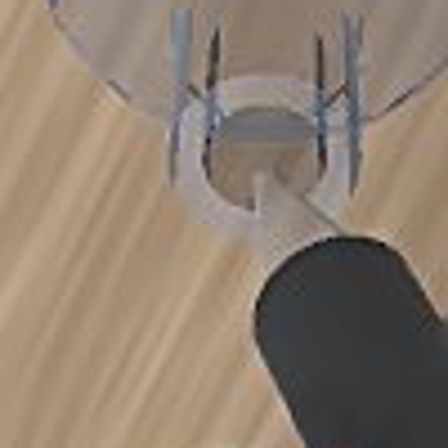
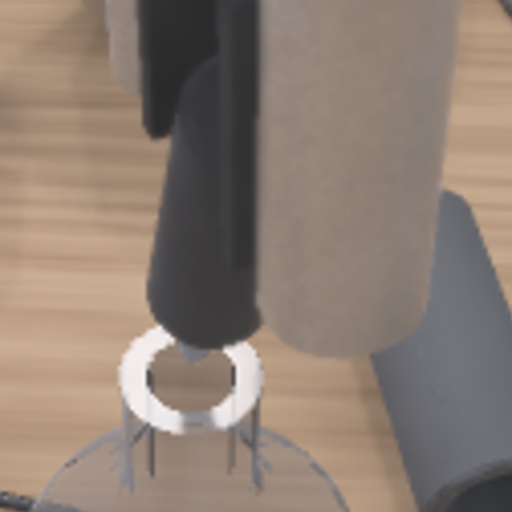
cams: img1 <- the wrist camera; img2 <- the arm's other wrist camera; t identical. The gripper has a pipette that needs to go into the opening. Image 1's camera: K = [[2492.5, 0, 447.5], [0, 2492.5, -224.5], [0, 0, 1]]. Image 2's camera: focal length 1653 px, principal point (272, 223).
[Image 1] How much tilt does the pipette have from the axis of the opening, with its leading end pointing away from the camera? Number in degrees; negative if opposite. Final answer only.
-1
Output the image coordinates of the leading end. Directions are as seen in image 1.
(264, 180)
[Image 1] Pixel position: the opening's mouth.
(264, 158)
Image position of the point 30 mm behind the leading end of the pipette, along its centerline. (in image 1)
(392, 414)
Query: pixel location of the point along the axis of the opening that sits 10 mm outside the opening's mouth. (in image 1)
(263, 229)
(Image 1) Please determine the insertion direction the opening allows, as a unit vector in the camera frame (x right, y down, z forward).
[-0.06, -0.38, 0.92]
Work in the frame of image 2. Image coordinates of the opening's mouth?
(191, 375)
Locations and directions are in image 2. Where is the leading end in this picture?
(192, 355)
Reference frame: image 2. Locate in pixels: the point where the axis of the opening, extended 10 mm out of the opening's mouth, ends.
(191, 317)
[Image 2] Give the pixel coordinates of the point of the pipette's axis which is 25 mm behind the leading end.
(217, 258)
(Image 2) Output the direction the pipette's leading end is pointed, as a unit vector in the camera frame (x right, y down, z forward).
[-0.14, 0.43, 0.89]
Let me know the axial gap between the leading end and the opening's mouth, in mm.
3.4 mm
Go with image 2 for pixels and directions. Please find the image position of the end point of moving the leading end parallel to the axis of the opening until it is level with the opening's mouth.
(192, 375)
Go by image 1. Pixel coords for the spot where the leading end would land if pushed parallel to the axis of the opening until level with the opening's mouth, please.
(264, 157)
